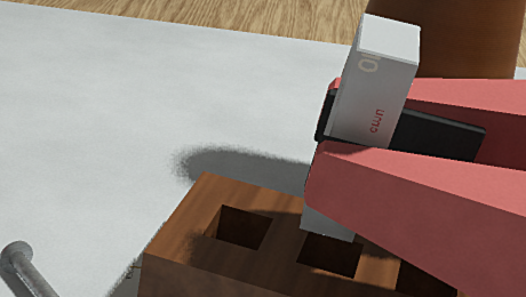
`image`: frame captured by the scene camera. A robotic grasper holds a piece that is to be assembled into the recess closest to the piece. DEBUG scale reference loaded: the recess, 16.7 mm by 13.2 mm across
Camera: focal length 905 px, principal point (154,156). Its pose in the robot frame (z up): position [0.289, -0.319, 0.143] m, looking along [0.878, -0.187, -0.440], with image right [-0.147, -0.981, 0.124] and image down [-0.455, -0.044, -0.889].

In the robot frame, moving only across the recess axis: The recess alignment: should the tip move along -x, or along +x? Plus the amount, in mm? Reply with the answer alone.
-x, 3.6 mm

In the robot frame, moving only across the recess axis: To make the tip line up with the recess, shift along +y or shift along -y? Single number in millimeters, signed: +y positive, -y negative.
-1.2

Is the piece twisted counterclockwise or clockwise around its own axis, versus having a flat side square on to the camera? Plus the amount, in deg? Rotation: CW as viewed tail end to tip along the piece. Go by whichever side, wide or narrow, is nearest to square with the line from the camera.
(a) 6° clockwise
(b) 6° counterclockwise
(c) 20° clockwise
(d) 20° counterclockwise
b

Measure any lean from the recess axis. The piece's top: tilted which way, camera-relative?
Toward the camera.

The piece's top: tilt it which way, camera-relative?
Away from the camera.

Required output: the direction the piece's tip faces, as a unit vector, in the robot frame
[0.21, -0.02, -0.98]

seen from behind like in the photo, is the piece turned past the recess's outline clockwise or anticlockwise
anticlockwise

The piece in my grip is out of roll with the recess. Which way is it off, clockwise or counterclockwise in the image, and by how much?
Counterclockwise, by 7°.

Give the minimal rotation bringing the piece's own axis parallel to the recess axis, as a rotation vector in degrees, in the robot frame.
[1, 12, 0]

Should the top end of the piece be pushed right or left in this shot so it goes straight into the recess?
Left.

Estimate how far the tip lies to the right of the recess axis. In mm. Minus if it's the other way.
-2.6

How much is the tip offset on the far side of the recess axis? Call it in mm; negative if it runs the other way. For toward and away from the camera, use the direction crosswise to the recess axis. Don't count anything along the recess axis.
2.7

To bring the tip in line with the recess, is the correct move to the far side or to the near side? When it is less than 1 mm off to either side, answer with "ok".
Near side

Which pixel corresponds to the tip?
(328,214)

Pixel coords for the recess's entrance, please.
(330,253)

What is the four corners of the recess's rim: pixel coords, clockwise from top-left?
(309,228), (364,244), (353,279), (295,262)

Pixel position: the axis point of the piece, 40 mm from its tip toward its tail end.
(378,70)

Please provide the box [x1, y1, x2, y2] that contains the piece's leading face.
[300, 189, 354, 242]

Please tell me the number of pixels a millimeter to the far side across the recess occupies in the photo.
2.2

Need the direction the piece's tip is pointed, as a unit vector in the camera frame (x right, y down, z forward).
[-0.13, 0.77, 0.62]

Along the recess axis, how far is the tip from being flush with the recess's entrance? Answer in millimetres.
8.0 mm

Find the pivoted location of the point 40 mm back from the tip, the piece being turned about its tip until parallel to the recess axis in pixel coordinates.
(367,51)

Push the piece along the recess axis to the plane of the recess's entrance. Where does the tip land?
(321,244)
